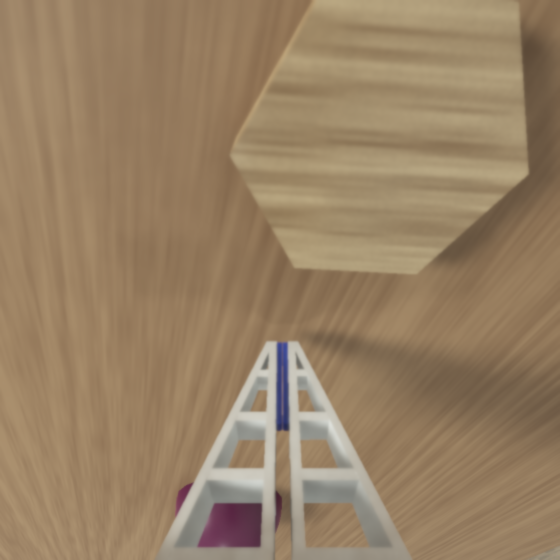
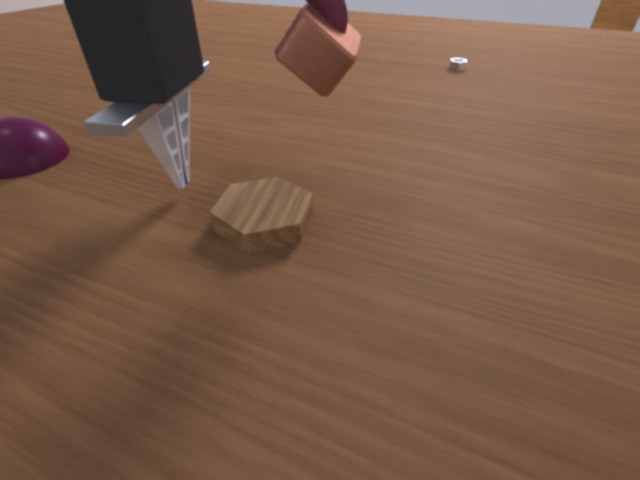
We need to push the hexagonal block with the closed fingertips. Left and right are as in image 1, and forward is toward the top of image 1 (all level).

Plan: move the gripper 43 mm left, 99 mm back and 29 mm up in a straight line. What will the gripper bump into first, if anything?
Nothing
